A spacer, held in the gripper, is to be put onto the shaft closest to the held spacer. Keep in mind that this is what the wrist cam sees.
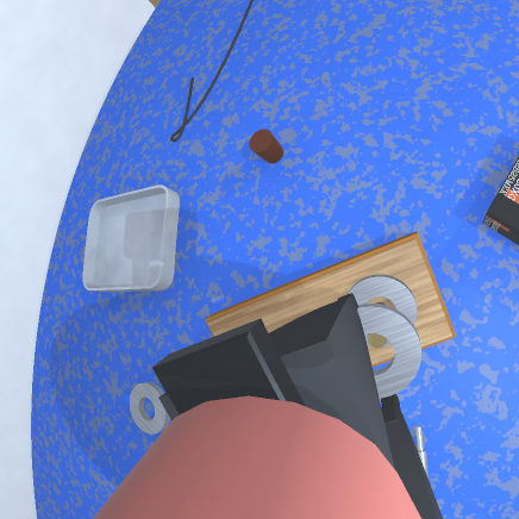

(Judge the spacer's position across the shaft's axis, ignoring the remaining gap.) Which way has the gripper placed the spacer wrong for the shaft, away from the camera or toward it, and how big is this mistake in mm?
Away from the camera, 1 mm.
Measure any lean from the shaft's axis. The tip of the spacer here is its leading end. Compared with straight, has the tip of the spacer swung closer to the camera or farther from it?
farther
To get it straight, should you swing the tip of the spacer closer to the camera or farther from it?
closer
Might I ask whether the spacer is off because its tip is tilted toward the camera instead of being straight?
No
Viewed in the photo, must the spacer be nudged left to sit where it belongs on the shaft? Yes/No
No
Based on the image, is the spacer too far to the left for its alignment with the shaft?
Yes
